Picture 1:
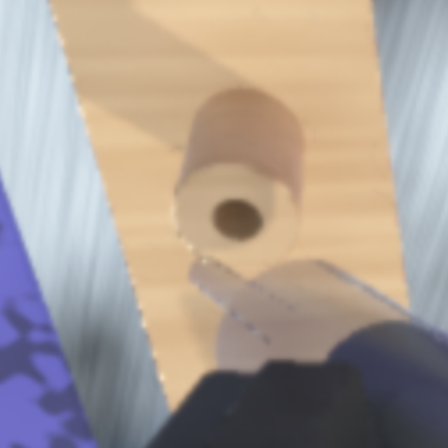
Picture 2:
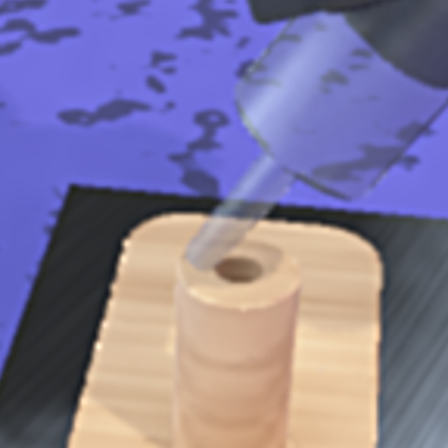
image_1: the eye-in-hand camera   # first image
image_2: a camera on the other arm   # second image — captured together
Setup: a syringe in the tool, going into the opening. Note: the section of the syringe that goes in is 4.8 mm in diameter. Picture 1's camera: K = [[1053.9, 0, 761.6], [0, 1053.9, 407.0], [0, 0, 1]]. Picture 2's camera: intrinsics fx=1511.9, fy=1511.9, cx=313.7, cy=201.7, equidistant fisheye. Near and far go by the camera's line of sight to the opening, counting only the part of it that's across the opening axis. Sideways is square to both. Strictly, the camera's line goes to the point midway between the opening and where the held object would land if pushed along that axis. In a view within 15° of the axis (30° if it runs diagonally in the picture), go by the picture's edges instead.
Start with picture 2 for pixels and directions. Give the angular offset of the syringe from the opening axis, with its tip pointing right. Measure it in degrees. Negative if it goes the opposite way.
-32
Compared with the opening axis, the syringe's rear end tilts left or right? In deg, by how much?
Right, 32°
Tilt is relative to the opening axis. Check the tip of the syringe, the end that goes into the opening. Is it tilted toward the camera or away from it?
Away from it
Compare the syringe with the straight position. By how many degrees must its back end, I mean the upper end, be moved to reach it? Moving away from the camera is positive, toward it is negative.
+2°
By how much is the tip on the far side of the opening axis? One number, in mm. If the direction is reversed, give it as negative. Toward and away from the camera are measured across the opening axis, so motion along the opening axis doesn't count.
-4
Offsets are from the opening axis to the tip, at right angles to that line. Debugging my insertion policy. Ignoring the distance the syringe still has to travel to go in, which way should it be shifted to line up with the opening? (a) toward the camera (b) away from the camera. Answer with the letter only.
b
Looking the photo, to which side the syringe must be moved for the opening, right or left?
Right
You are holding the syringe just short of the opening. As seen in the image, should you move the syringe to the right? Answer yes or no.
Yes
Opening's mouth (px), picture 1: (237, 220)
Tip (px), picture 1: (204, 271)
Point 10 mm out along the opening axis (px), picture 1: (231, 259)
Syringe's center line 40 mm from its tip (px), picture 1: (410, 414)
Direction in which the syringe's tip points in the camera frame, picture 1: [-0.77, -0.42, 0.48]
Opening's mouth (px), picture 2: (239, 269)
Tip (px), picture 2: (198, 259)
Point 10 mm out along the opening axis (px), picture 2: (243, 194)
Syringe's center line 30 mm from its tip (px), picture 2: (367, 64)
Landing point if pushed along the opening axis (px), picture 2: (197, 289)
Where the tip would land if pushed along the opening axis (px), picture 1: (207, 256)
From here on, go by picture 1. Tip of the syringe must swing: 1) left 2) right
2
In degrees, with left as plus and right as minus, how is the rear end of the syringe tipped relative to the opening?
-30°
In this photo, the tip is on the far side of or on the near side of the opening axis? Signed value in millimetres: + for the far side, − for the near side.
6
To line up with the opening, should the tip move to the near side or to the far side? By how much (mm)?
Near side, 6 mm
